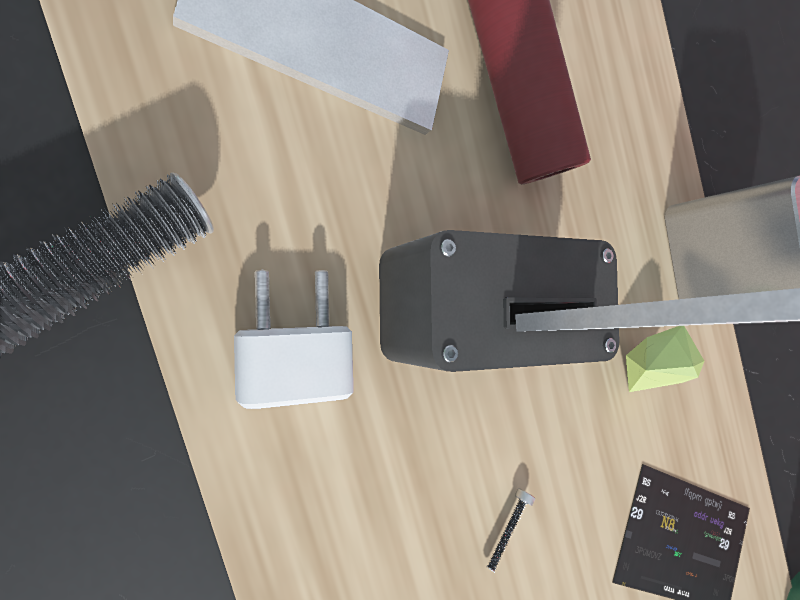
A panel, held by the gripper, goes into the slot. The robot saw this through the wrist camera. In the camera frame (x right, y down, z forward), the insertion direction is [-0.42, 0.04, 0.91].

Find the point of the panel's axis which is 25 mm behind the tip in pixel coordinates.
[620, 318]

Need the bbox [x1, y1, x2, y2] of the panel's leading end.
[515, 313, 596, 331]

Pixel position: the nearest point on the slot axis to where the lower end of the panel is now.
[557, 312]

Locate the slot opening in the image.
[554, 312]

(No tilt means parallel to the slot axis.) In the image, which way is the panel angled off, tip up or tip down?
Tip down

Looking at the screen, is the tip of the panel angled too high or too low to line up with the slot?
Too low

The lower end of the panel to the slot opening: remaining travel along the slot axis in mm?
1.4 mm

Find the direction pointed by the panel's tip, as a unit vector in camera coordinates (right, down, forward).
[-0.41, 0.08, 0.91]

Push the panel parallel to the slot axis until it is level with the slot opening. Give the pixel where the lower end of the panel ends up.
[554, 321]

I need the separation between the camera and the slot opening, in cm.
16.9 cm

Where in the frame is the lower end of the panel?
[557, 322]

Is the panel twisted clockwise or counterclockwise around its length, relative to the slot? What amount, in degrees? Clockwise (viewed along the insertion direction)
0°

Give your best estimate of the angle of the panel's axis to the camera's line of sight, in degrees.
42
